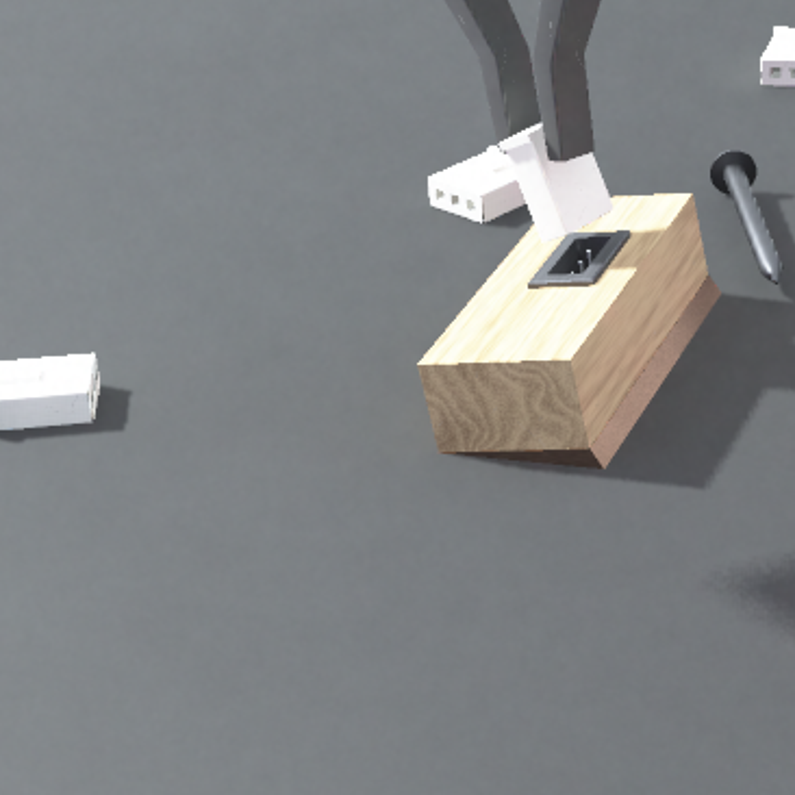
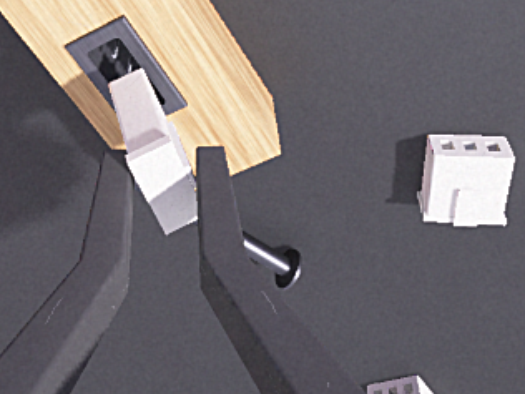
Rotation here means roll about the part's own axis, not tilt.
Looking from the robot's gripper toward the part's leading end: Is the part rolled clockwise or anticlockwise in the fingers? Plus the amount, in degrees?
anticlockwise, 18°
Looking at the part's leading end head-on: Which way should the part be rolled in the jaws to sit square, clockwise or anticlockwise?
anticlockwise
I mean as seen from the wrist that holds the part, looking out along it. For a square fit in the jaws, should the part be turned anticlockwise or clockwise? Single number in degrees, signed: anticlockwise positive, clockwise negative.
-18
